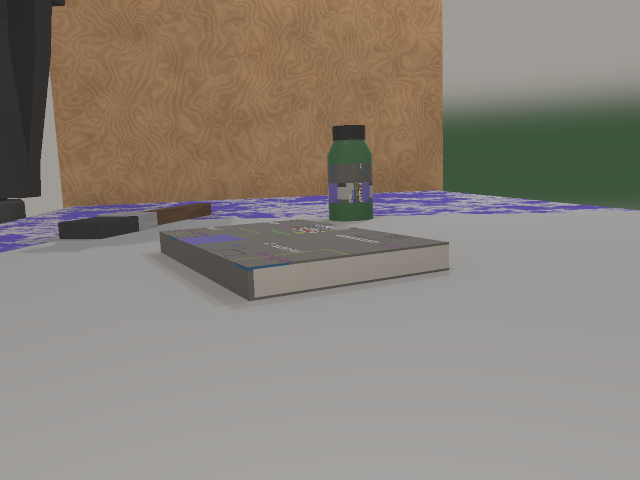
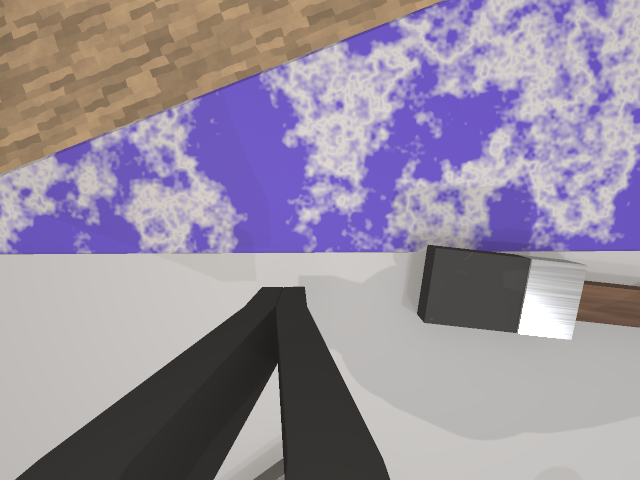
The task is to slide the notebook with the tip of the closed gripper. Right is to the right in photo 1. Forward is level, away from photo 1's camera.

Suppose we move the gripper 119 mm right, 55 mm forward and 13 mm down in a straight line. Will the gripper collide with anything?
No.
